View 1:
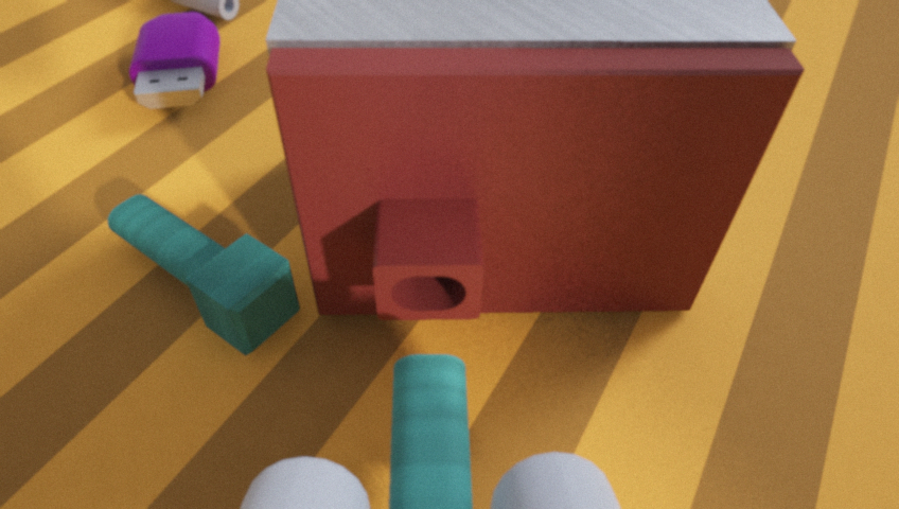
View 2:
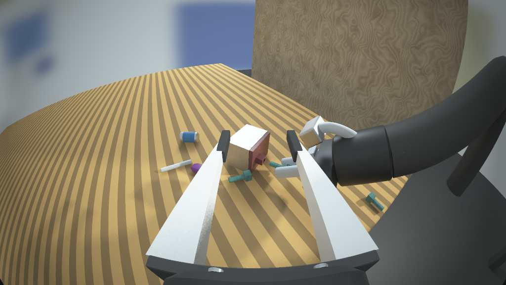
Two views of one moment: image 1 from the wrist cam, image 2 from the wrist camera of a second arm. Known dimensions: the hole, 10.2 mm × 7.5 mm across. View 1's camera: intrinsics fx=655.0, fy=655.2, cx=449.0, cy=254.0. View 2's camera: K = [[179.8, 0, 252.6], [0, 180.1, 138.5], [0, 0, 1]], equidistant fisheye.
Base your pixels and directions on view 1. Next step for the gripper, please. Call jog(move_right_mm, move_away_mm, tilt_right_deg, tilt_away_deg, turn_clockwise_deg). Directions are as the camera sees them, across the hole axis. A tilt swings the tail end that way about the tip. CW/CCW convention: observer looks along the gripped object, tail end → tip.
jog(0.0, -0.5, 0, 0, 0)

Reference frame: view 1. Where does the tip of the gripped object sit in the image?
x=429, y=368

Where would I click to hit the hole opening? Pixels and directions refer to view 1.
x=428, y=294

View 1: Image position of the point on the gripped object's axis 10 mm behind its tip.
x=430, y=443

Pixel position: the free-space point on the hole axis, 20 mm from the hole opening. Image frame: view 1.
x=430, y=429

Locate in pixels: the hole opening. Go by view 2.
x=264, y=160

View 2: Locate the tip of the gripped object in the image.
x=270, y=163

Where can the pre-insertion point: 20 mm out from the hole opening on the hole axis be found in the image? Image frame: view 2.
x=275, y=164

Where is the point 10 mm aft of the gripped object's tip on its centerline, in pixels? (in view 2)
x=275, y=165

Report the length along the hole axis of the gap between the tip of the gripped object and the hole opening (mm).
11.5 mm

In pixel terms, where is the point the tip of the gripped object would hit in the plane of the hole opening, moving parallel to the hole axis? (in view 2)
x=264, y=160

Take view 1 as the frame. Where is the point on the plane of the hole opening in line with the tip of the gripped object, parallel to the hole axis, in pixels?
x=428, y=296
